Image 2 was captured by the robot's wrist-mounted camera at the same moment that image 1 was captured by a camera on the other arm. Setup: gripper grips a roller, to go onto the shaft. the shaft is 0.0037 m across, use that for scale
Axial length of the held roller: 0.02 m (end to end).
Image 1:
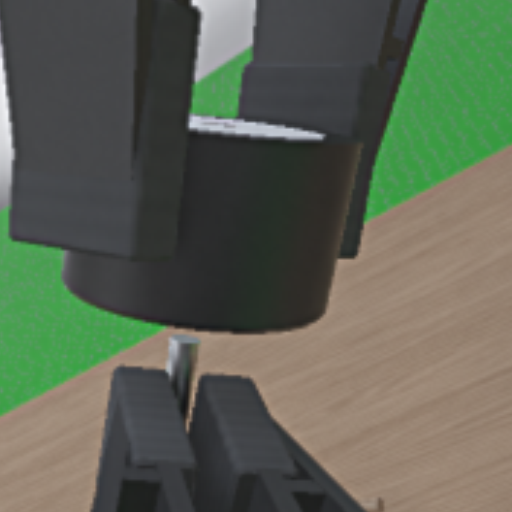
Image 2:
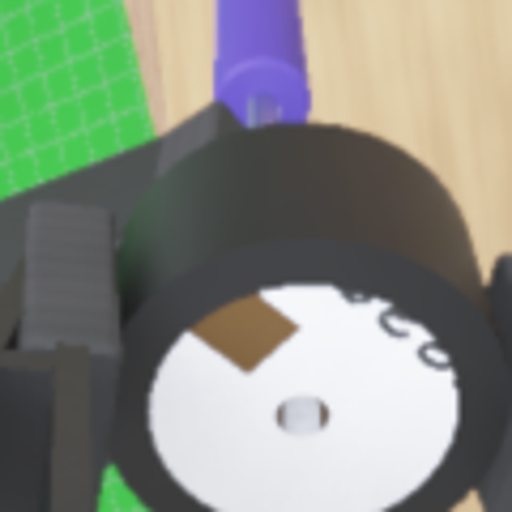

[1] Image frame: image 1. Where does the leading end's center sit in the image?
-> [191, 296]

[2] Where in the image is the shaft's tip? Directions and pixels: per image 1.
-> [185, 339]

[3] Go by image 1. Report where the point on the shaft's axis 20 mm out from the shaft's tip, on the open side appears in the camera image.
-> [210, 168]

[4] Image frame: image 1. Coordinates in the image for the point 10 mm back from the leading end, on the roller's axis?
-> [204, 213]

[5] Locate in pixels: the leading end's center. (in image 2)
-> [293, 281]

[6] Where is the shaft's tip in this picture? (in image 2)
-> [269, 263]

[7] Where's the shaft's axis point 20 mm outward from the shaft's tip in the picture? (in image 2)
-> [275, 390]

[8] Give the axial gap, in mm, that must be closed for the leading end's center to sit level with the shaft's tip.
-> 4.8 mm

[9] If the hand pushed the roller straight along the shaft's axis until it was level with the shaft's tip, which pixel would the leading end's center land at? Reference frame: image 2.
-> [291, 254]

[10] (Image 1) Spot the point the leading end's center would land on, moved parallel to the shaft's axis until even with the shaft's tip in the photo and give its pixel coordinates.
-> [186, 334]

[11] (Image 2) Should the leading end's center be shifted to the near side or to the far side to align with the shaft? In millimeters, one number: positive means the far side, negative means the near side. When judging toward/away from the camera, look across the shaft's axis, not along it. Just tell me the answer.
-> 0.8

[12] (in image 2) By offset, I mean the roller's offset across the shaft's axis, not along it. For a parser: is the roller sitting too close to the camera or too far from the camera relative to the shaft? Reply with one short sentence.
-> It is too close to the camera.

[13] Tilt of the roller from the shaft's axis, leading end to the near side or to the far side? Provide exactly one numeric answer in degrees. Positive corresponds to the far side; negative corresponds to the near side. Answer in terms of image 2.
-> 0

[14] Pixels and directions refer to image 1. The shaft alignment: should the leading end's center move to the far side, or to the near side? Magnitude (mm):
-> 2.2 mm to the near side

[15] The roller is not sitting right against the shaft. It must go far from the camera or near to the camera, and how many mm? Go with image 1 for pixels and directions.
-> Near to the camera, by 2.2 mm.
